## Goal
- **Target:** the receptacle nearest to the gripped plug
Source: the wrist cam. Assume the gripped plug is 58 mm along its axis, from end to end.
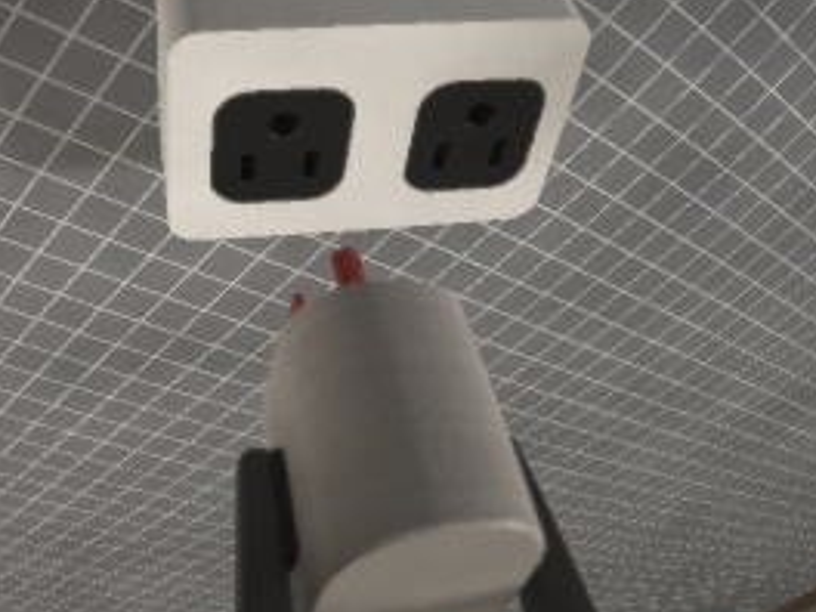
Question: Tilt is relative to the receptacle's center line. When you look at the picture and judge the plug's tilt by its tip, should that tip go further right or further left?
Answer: The tip should go further right.

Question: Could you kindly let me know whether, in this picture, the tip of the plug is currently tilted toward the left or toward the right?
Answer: The tip is tilted toward the left.

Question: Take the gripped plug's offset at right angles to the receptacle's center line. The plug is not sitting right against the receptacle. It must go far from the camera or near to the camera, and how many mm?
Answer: Far from the camera, by 6.4 mm.

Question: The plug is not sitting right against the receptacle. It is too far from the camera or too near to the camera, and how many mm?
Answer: Too near to the camera, by 6.4 mm.

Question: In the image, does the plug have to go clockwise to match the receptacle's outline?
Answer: No.

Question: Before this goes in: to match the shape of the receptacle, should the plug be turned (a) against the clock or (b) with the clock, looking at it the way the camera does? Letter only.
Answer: a

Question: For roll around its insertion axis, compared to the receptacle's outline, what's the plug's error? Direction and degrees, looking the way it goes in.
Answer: Clockwise 4.5°

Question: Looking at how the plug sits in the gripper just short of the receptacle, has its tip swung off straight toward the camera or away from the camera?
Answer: Its tip has swung 6.9° away from the camera.

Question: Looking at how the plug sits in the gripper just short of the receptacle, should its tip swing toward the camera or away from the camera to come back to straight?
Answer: Its tip should swing 6.9° toward the camera.

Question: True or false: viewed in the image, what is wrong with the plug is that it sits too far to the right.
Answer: True

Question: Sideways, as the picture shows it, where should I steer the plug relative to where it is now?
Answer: Further left
